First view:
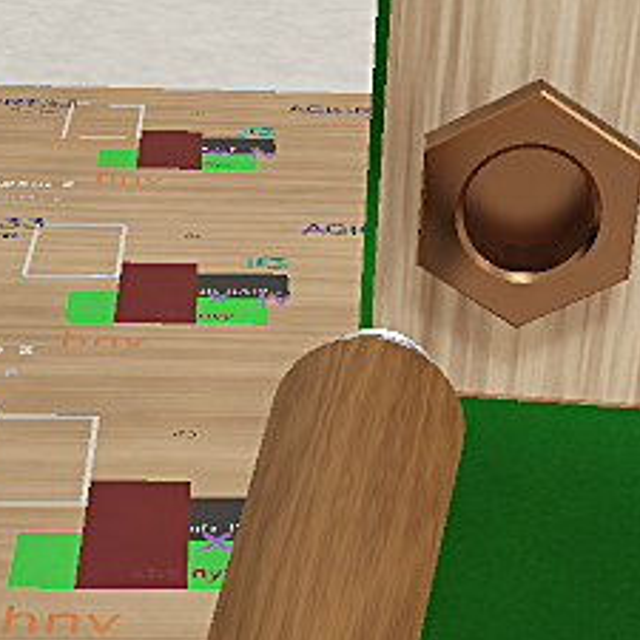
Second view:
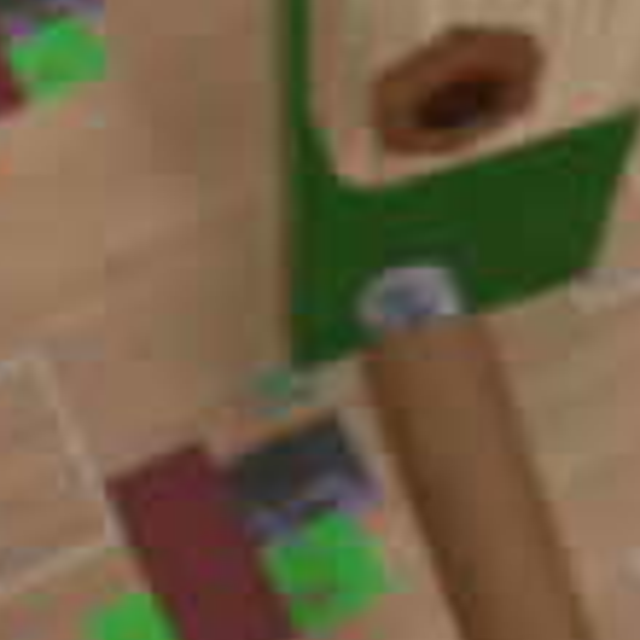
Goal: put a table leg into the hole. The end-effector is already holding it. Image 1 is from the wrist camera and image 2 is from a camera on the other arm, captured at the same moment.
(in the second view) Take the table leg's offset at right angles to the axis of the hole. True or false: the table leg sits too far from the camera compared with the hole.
True

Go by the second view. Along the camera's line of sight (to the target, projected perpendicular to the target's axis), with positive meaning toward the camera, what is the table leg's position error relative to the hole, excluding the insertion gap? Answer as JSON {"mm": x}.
{"mm": -10.5}

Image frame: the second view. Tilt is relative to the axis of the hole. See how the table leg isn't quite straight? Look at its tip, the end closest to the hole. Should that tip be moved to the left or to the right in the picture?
Left

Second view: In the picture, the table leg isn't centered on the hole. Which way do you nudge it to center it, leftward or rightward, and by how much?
Rightward, 21.2 mm

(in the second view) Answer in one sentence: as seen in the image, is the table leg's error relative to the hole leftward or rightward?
Its error is leftward.

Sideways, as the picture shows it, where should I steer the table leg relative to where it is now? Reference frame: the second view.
Further right
